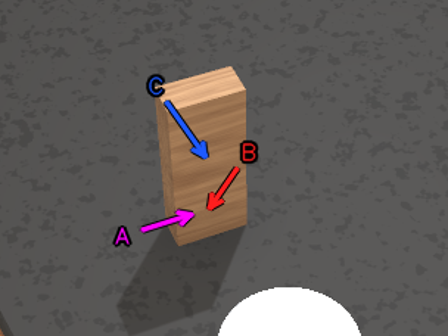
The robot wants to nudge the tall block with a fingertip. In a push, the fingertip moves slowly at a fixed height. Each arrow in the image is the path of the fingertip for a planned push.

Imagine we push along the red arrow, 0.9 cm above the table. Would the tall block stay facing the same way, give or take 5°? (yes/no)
no
